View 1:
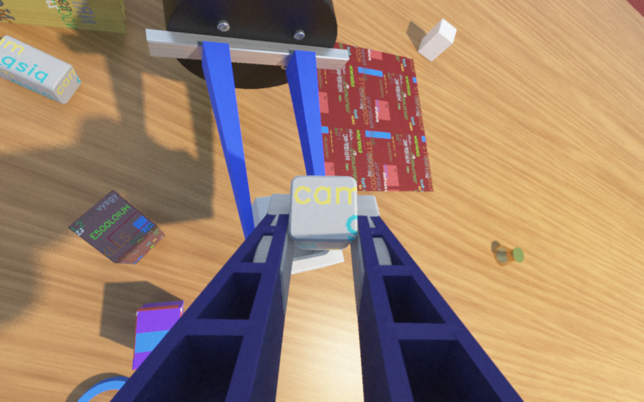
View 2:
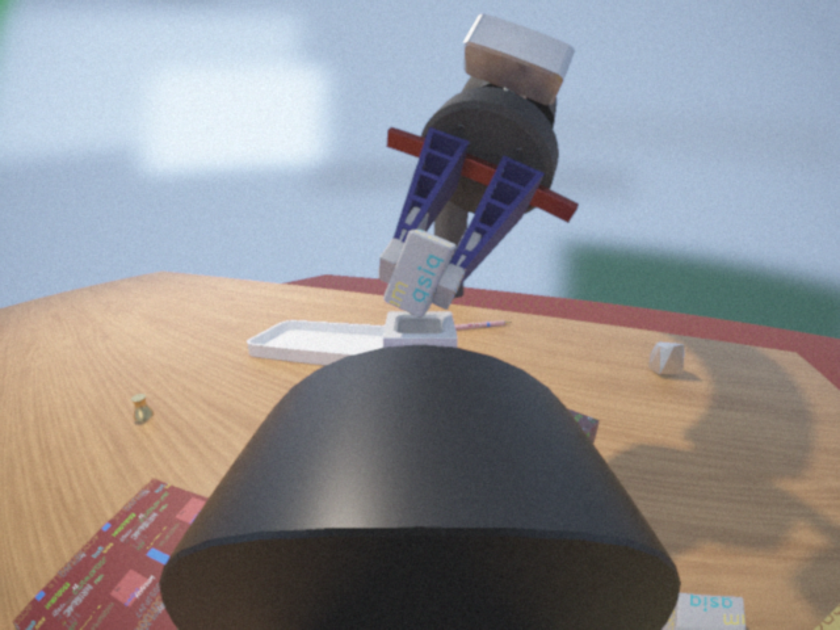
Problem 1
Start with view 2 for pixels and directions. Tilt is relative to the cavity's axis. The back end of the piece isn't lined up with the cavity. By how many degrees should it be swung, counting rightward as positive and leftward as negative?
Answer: -22°
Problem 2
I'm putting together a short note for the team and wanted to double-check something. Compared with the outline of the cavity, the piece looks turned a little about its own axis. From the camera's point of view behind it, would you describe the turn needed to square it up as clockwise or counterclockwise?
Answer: Counterclockwise
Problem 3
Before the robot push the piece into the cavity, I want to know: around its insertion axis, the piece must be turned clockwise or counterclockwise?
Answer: Counterclockwise
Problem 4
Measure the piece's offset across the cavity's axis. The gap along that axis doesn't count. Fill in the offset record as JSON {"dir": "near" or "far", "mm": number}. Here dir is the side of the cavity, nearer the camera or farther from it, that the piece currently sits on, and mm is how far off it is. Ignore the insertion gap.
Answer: {"dir": "far", "mm": 0.9}
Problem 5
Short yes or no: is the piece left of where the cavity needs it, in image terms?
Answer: Yes
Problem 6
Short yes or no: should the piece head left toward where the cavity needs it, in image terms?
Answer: No
